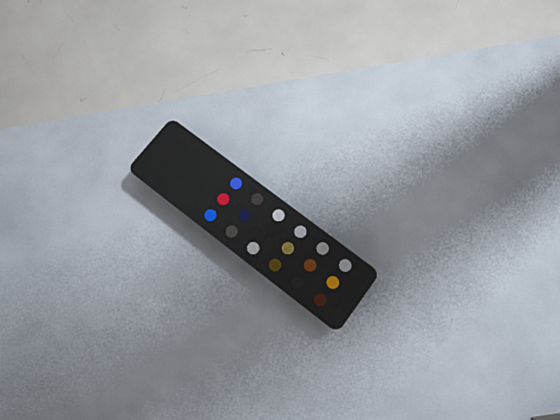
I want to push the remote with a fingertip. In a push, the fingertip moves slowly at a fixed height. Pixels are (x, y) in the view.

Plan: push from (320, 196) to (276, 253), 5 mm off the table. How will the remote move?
It slides, and turns clockwise by about 25° (seen from above).

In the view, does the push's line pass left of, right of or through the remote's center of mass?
Right of it

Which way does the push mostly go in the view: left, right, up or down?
down
